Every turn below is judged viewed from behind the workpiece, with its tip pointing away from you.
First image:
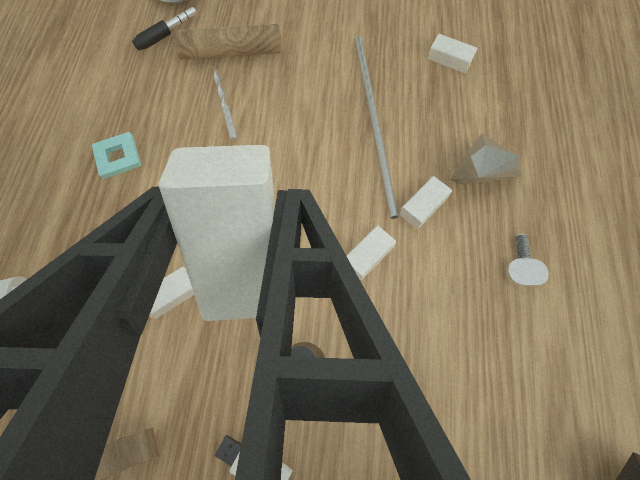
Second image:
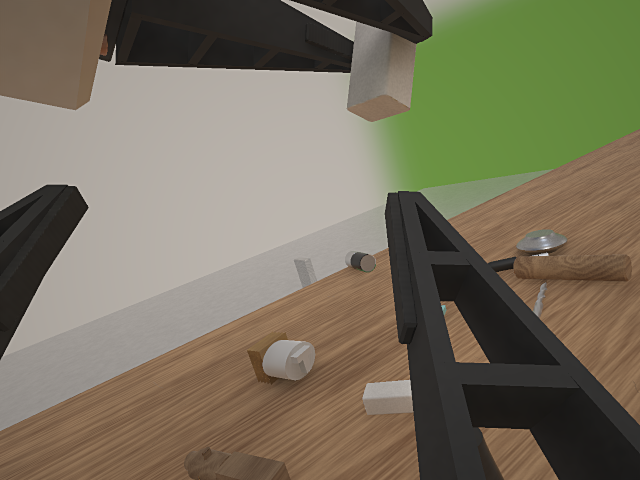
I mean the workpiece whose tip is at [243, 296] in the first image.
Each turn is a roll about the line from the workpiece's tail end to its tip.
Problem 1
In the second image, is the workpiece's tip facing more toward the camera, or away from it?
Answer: toward
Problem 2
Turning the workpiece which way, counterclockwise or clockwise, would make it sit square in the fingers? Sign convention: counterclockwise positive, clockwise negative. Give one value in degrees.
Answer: -7
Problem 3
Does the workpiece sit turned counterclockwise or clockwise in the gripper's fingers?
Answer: counterclockwise
